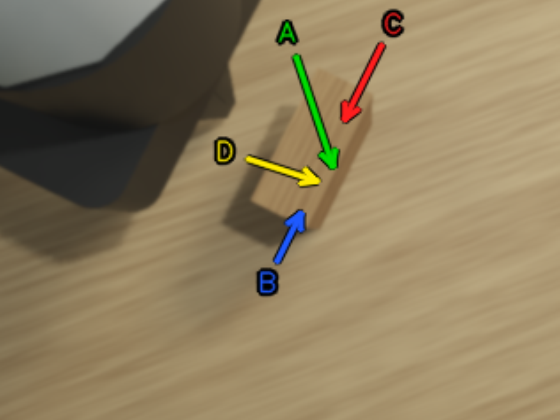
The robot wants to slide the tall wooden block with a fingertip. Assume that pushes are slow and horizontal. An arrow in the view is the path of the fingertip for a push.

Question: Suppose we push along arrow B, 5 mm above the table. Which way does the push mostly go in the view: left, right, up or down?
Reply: up

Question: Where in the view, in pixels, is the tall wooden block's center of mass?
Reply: (319, 158)

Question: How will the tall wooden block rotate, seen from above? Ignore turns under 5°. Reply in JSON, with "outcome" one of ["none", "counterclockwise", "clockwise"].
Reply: {"outcome": "none"}
